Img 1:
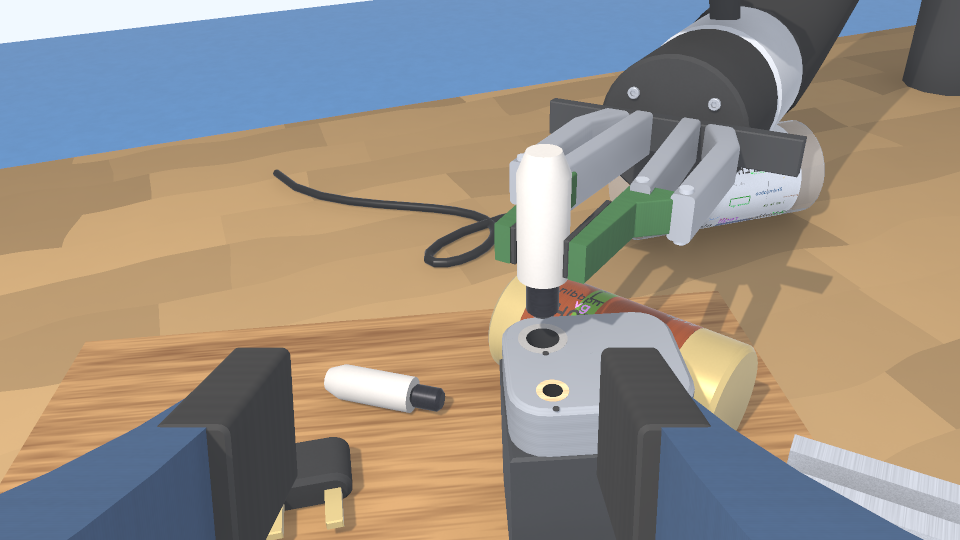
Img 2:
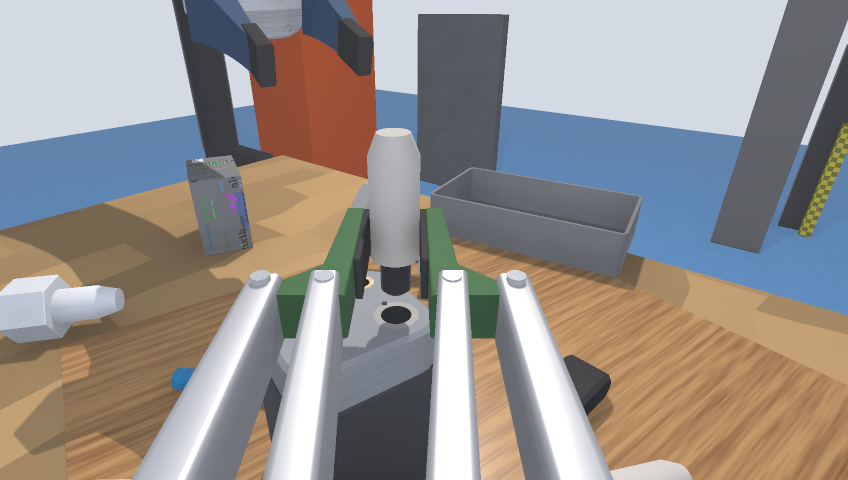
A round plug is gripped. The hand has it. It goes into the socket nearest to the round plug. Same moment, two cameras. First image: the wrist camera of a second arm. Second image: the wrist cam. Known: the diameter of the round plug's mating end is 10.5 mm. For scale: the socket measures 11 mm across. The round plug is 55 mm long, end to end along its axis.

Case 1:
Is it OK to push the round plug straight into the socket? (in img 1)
Yes. It's lined up and straight, so slide it straight in.
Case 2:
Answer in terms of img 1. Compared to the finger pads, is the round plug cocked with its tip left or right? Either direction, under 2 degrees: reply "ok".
ok
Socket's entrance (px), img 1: (542, 338)
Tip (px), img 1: (542, 312)
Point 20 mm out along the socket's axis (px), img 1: (542, 287)
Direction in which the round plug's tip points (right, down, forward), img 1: [0.03, 0.86, 0.52]
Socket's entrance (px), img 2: (396, 314)
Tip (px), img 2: (396, 290)
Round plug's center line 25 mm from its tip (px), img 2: (394, 225)
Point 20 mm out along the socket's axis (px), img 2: (395, 266)
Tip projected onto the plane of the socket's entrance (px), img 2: (396, 314)
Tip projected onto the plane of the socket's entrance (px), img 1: (542, 338)
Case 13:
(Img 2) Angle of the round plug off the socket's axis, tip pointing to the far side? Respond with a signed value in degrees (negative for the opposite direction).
1
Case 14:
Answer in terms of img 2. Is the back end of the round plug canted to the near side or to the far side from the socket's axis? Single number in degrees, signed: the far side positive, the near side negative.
-1
